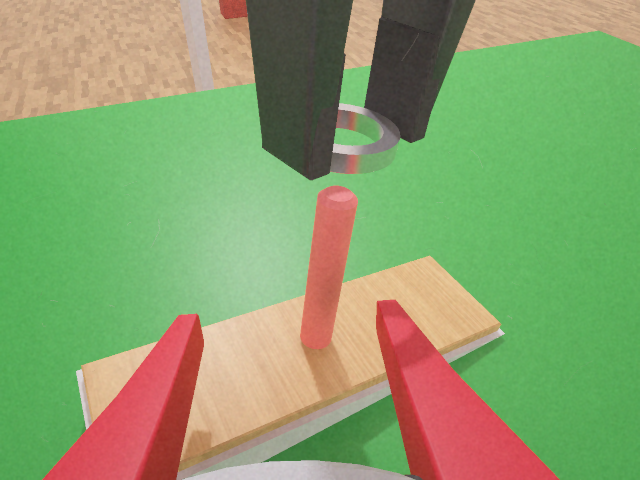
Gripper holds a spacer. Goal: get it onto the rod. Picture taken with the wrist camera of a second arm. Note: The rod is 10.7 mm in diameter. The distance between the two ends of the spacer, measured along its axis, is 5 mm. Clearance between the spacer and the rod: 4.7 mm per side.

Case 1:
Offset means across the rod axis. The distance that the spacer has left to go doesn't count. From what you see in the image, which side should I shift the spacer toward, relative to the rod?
The right

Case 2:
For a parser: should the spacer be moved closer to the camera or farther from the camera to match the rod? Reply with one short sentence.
It should be moved closer to the camera.

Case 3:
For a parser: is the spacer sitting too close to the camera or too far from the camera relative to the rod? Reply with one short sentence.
It is too far from the camera.

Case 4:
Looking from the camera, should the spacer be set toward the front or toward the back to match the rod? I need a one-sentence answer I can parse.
It should be set toward the front.
